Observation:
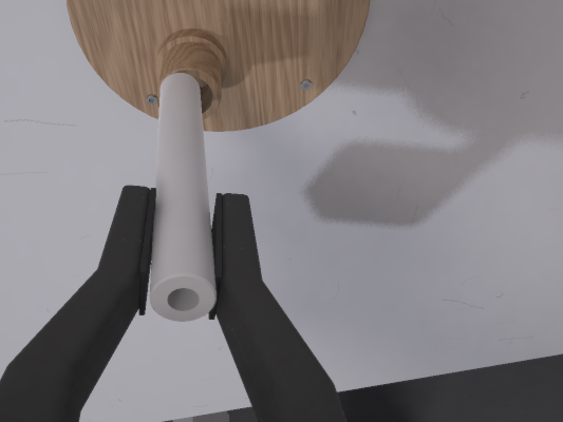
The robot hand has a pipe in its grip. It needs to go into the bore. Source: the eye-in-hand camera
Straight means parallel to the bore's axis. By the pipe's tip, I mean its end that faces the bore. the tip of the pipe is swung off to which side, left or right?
left
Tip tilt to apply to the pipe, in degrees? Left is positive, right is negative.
-3°
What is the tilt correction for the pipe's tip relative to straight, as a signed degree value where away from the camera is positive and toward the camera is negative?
-8°
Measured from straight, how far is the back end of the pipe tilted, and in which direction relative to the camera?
8°, toward the camera
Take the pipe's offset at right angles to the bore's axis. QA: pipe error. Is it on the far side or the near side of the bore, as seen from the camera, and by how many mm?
Near side, 3.2 mm
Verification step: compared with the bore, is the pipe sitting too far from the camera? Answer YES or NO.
NO
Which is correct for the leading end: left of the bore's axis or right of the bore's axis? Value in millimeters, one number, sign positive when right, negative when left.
-3.0
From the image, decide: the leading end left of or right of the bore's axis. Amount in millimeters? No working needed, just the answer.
3.0 mm left
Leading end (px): [180, 91]
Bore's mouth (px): [189, 96]
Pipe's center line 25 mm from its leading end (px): [180, 129]
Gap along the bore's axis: 2.3 mm
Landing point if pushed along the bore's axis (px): [180, 87]
